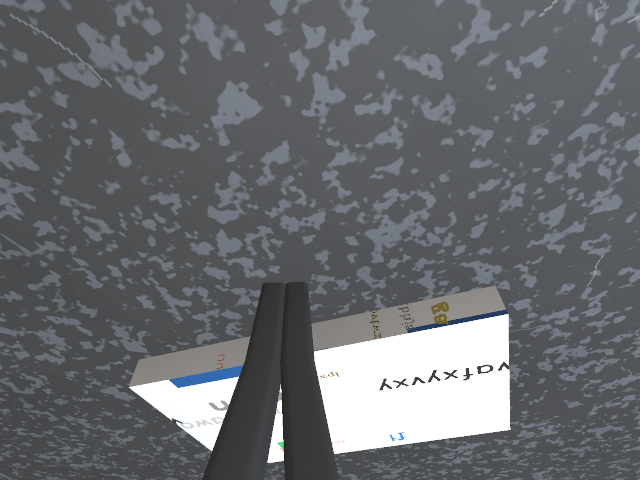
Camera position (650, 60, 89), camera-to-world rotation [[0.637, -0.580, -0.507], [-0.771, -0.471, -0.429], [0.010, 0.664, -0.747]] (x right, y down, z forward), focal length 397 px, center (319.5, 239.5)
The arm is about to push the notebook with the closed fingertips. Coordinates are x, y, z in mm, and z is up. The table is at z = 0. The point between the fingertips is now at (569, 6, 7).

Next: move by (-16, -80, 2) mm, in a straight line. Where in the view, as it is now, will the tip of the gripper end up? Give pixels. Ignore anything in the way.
(417, 397)

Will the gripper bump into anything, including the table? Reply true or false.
true

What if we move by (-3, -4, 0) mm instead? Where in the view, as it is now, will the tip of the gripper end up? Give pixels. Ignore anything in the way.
(289, 305)

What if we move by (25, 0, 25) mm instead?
(344, 323)

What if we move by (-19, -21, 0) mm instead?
(302, 346)
